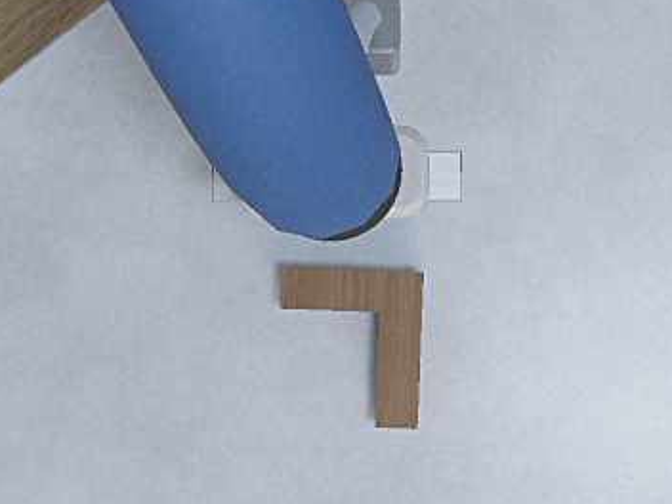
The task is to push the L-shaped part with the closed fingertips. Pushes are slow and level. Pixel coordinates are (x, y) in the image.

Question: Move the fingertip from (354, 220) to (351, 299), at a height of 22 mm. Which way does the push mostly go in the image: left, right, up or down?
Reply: down

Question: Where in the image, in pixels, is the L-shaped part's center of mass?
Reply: (373, 325)

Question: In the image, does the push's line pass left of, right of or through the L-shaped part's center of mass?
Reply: Left of it

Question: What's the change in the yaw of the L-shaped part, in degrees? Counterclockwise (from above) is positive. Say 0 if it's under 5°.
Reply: 7
